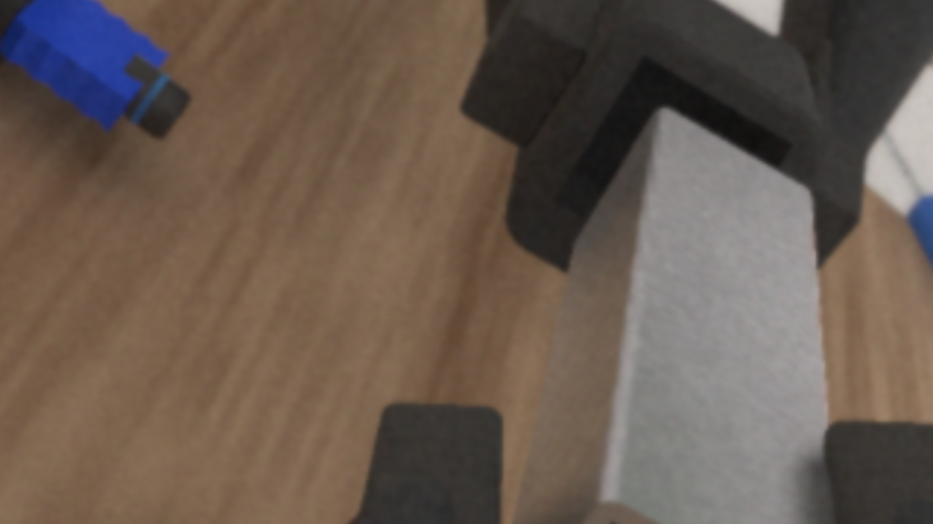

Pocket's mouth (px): (672, 173)
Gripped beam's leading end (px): (691, 223)
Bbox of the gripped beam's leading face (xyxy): [569, 103, 816, 335]
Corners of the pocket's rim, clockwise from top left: (643, 54), (793, 145), (698, 284), (552, 200)
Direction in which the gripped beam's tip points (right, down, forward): [0.09, -0.50, 0.86]
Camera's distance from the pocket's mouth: 21.0 cm
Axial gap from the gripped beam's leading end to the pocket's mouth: 12.3 mm
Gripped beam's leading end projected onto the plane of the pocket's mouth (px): (689, 184)
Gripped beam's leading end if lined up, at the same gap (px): (673, 211)

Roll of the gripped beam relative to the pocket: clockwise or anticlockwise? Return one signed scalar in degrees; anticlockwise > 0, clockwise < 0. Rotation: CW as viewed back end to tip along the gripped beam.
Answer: 1.5

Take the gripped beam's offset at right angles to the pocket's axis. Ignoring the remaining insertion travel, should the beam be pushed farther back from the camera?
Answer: No.

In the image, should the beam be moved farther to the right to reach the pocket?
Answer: No

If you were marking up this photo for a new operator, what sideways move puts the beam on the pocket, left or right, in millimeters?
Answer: Left, 1.9 mm

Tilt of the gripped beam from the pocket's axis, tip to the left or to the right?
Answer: Right
